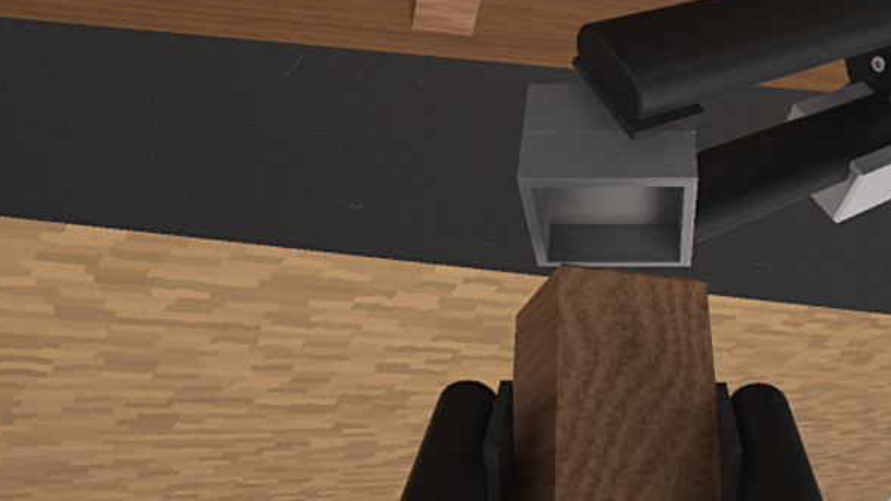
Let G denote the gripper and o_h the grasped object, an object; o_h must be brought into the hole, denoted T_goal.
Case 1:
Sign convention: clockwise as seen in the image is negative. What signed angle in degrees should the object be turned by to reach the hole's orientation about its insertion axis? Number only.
24
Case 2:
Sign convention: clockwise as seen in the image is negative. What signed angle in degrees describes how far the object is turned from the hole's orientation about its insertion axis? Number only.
-24
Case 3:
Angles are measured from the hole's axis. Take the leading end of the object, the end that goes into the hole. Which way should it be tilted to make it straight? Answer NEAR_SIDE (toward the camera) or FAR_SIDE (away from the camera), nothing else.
FAR_SIDE
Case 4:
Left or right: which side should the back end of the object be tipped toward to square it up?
Left
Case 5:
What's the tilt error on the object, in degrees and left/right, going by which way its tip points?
3° left
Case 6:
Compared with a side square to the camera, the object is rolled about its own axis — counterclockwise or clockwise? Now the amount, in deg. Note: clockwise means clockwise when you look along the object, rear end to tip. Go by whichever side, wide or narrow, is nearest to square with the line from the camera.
clockwise, 21°
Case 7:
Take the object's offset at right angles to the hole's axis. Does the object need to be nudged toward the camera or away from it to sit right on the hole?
Away from it
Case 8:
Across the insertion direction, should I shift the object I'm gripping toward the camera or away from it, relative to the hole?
I should shift it away from the camera.
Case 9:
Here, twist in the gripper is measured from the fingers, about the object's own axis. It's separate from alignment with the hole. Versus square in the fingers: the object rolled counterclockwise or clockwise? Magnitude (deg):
clockwise, 21°
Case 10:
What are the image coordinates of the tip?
(606, 295)
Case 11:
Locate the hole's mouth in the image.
(610, 227)
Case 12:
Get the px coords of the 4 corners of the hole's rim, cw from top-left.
(530, 187), (684, 186), (680, 262), (546, 262)
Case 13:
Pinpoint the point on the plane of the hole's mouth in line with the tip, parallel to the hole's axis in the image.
(609, 221)
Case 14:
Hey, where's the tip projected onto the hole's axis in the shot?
(608, 300)
